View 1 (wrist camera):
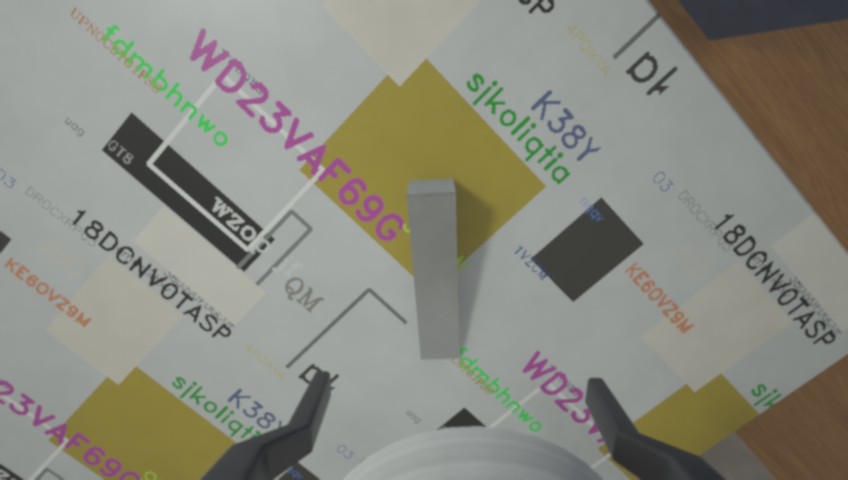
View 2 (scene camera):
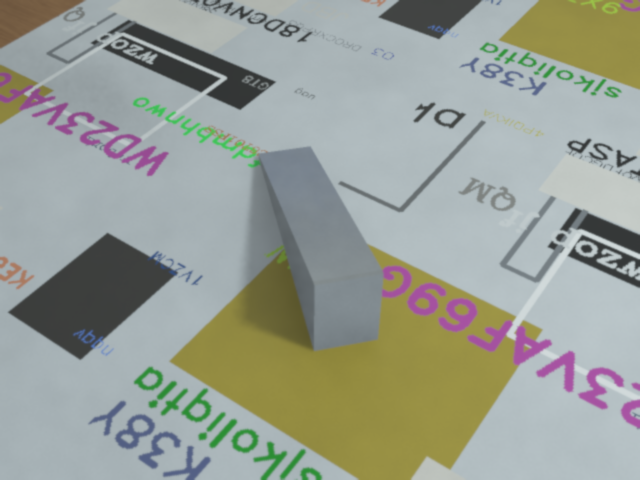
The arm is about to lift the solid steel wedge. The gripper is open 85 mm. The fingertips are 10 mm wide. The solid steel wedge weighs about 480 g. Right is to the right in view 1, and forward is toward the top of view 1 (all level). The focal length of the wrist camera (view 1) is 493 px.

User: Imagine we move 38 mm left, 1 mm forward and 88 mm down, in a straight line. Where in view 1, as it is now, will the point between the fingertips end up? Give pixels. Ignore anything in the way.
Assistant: (375, 282)

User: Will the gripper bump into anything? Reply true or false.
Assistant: false

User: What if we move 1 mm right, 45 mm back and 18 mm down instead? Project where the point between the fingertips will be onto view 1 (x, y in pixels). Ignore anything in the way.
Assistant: (455, 457)

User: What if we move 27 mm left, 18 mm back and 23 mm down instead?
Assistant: (383, 391)

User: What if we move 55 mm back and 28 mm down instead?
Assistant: (452, 460)

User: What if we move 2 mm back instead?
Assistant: (457, 392)

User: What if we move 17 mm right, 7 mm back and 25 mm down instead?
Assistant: (498, 365)

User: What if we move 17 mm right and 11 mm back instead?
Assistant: (506, 416)

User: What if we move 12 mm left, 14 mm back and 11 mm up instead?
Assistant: (420, 445)
